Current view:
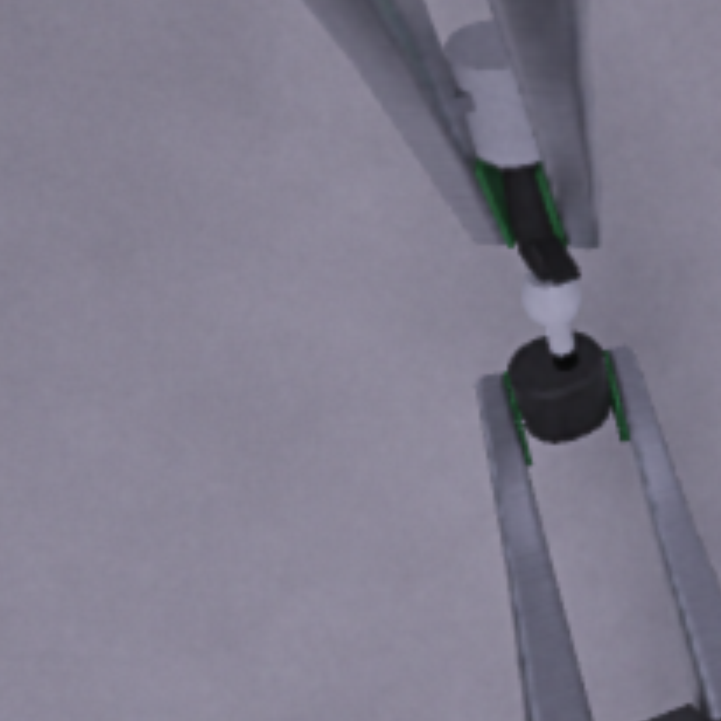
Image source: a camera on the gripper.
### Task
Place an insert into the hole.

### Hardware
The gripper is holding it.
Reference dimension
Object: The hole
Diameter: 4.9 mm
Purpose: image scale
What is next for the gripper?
It's lined up and straight, so push it straight in.
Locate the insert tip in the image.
(562, 345)
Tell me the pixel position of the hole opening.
(565, 360)
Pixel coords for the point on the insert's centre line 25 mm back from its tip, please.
(539, 244)
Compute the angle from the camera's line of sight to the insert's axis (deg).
42
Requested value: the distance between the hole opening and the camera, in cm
15.2 cm
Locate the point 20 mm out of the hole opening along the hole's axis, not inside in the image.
(548, 285)
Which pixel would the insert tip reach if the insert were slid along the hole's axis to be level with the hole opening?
(565, 360)
